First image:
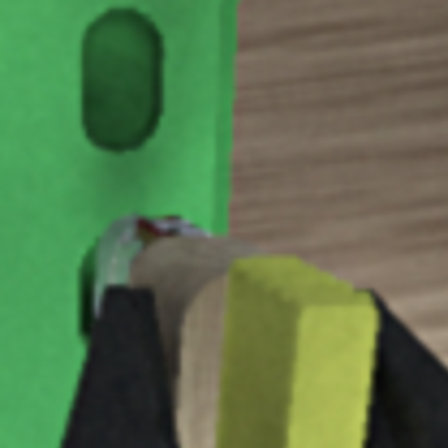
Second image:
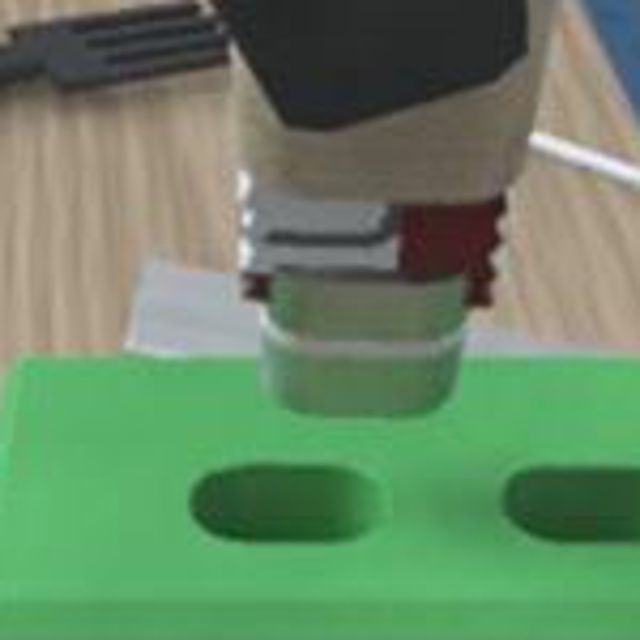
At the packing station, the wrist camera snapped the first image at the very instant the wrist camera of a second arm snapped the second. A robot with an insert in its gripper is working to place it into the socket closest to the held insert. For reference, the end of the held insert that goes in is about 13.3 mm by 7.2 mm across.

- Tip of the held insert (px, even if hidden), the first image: [128, 279]
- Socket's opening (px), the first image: [118, 299]
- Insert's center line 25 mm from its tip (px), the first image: [208, 337]
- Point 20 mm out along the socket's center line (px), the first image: [135, 344]
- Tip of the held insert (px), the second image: [358, 378]
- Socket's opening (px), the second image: [289, 501]
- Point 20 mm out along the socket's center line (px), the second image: [293, 263]
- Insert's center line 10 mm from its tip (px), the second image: [368, 267]
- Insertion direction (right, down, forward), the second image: [-0.01, 0.64, 0.76]
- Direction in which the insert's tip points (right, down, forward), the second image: [-0.01, 0.49, 0.87]
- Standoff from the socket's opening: 11 mm
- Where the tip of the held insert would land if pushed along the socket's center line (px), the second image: [350, 502]
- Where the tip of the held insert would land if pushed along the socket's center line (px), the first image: [119, 257]
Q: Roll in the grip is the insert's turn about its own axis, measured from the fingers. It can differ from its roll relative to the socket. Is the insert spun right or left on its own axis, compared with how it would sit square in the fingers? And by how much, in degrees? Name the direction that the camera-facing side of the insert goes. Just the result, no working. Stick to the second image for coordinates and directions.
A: 0°
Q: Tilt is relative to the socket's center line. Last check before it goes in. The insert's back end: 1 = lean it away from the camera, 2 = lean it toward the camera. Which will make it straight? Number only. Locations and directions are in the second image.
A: 1
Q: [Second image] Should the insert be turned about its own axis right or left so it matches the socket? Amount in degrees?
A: 2° right
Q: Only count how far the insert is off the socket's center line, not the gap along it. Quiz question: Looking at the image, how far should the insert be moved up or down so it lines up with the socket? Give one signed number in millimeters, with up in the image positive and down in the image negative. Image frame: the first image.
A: -5 mm
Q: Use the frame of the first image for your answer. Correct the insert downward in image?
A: Yes
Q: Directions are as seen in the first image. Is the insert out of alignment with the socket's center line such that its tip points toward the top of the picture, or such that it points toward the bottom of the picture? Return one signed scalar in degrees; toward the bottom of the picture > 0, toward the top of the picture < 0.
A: 0
